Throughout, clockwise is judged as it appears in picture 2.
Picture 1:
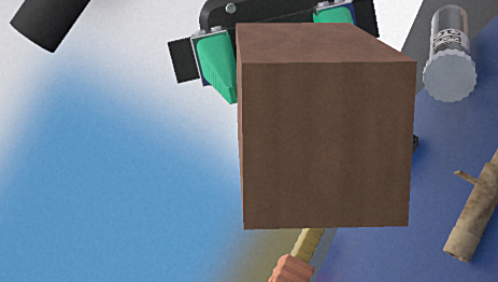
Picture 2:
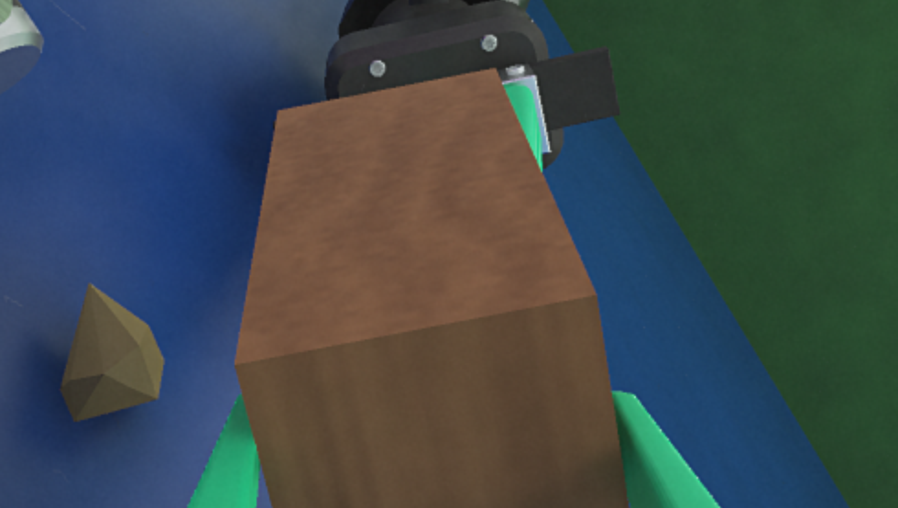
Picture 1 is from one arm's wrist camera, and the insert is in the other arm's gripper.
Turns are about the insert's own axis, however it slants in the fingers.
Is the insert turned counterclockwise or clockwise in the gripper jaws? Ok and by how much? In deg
counterclockwise, 12°
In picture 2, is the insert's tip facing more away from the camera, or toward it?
away
